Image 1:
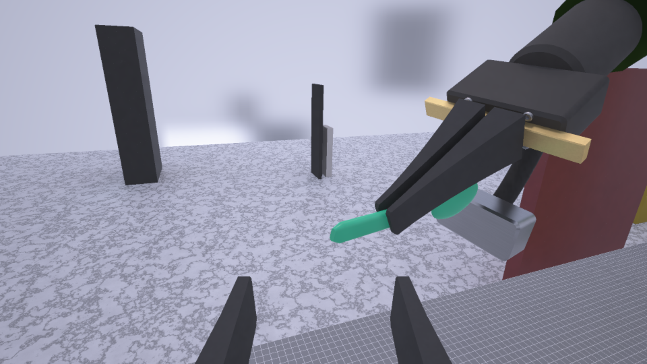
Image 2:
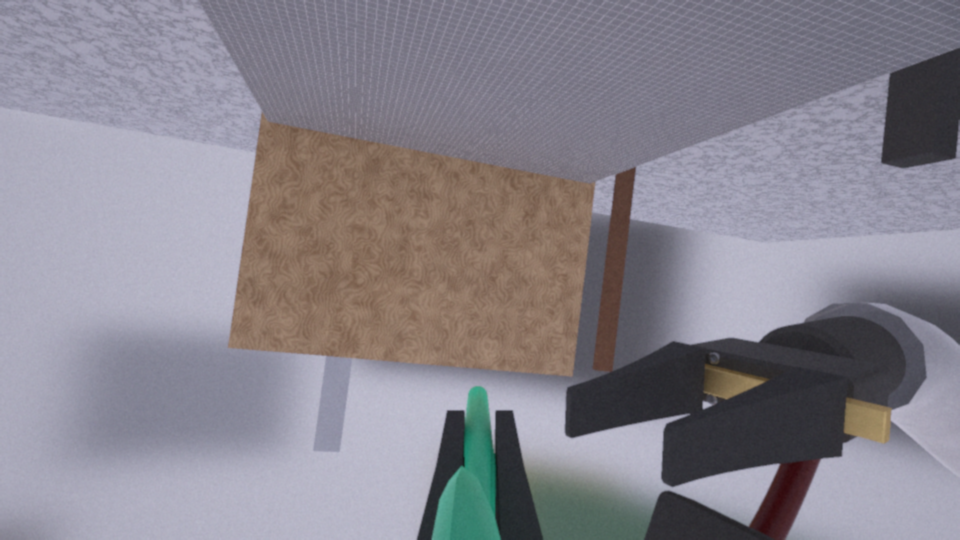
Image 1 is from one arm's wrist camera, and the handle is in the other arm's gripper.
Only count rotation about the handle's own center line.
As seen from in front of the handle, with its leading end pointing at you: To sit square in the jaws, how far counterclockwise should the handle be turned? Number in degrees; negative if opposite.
6.8
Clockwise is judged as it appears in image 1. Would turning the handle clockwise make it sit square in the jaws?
No
